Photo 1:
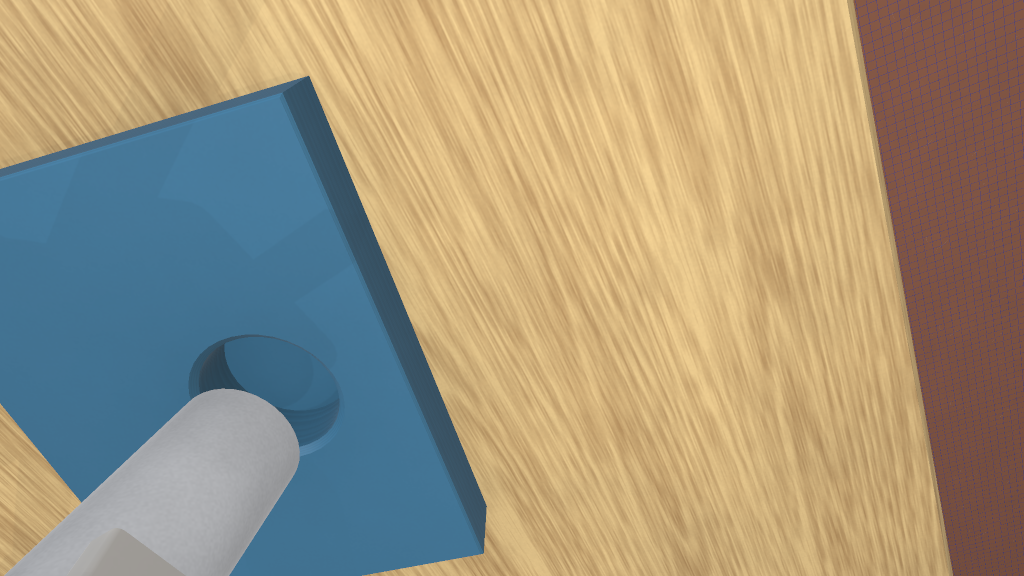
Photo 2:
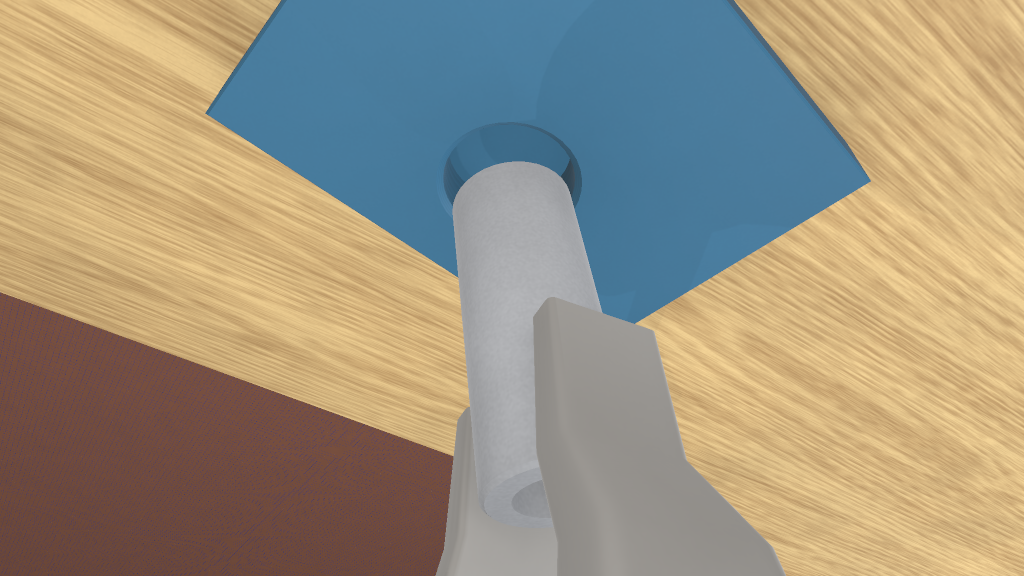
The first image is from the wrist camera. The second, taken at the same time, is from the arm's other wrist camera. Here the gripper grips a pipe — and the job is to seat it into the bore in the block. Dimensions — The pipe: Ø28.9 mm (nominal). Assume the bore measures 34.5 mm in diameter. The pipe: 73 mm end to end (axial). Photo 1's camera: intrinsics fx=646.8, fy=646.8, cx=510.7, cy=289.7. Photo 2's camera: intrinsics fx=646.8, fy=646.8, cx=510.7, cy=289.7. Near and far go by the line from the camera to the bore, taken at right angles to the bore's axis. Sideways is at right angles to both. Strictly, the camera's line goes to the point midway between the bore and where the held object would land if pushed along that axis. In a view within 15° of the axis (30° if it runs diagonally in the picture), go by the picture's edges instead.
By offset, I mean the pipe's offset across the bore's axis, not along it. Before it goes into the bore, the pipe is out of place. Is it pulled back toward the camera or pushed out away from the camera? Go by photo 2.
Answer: Pulled back

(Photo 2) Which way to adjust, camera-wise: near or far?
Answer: Far.

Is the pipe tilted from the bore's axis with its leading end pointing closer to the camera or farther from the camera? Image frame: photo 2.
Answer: Closer

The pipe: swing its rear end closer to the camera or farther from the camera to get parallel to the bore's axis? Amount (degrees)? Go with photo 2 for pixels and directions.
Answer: Closer, 3.9°

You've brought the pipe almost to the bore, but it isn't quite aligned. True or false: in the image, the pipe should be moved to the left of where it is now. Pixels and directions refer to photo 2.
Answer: True

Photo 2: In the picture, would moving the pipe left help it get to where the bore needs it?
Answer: Yes
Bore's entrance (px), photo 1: [267, 399]
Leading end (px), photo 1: [238, 444]
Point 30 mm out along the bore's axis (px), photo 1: [216, 491]
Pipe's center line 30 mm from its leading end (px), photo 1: [160, 537]
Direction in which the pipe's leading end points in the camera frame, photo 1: [0.09, -0.36, 0.93]
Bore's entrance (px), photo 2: [509, 186]
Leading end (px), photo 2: [512, 209]
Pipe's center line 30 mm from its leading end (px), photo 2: [529, 304]
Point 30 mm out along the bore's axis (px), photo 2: [507, 265]
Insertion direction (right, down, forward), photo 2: [0.01, -0.71, 0.70]
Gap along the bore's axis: 13 mm
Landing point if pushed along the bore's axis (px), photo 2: [512, 176]
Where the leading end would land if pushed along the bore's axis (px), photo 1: [259, 406]
